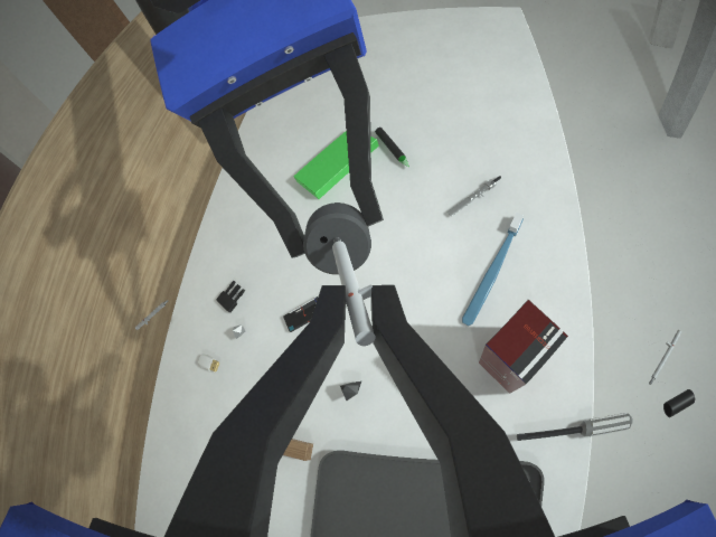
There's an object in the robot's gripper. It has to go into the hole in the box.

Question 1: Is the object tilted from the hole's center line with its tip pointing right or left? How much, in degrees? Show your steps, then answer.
Tip at [337, 239]
50 mm back along its center line: [353, 297]
If it were straight, that would be at [337, 298]
The difference has a component of 16.0 px right
At about 2.77 px/mm, that's 16.0 / 2.77 = 5.8 mm
Its back end leans asin(5.8 / 50) = 7° that way, so its tip points left
Answer: 7° left
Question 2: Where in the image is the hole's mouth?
[323, 239]
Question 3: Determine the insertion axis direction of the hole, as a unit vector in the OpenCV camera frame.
[-0.05, -0.49, 0.87]
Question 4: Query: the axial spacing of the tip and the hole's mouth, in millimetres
0.3
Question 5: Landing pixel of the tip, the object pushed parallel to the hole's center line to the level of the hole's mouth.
[337, 239]
